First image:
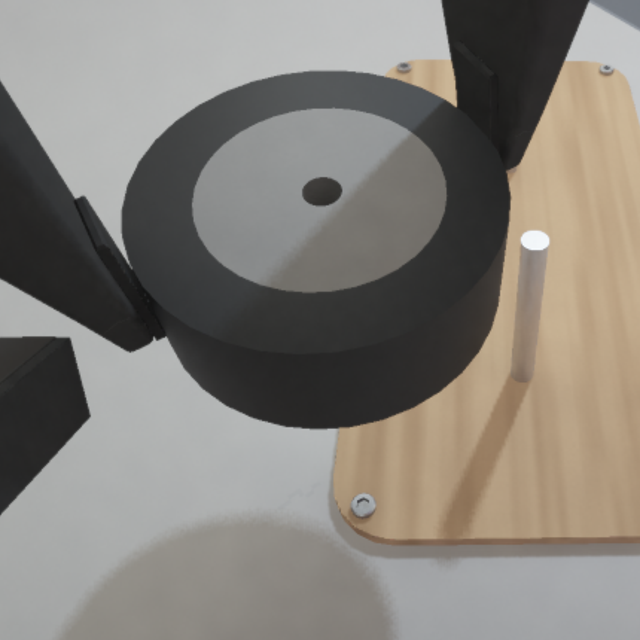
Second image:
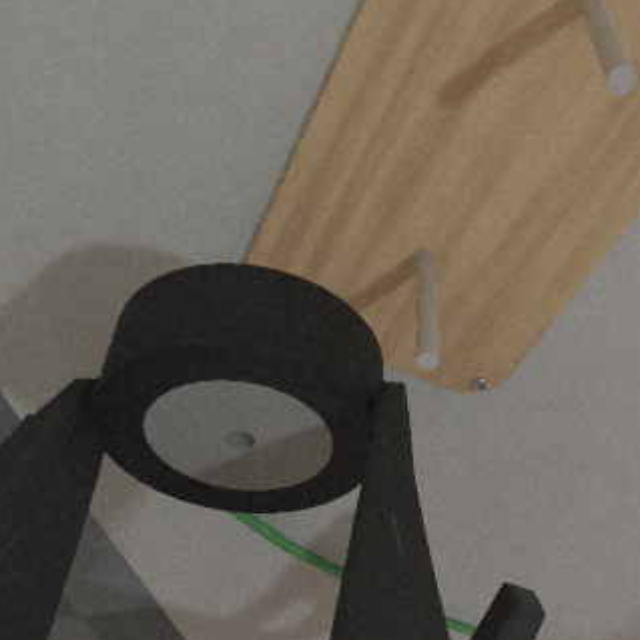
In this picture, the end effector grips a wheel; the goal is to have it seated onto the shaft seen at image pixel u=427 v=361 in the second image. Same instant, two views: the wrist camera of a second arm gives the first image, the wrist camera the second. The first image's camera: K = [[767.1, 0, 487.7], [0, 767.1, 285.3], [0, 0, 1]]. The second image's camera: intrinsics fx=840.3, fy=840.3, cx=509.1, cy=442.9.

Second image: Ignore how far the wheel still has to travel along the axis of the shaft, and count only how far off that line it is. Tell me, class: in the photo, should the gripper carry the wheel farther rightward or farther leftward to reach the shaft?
It should carry it farther rightward.
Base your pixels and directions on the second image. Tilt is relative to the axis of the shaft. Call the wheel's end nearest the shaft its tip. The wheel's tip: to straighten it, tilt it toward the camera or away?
Away, by 6°.
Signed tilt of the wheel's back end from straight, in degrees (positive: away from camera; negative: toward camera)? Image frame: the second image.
+6°
